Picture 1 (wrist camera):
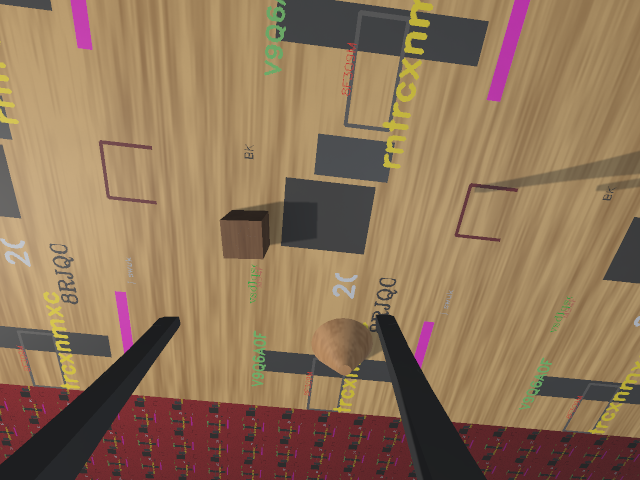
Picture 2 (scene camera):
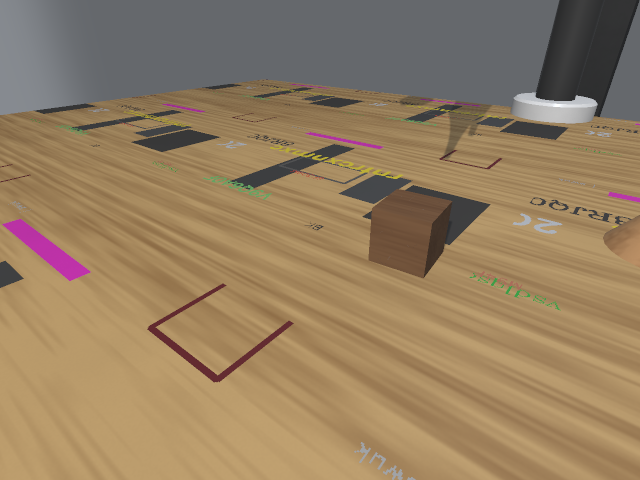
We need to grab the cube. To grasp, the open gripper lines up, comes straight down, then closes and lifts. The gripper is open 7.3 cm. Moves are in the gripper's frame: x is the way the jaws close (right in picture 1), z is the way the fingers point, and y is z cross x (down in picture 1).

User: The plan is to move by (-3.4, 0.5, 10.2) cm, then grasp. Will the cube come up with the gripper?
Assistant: Yes.

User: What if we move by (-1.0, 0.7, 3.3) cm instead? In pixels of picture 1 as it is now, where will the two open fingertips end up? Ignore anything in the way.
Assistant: (193, 292) and (342, 290)
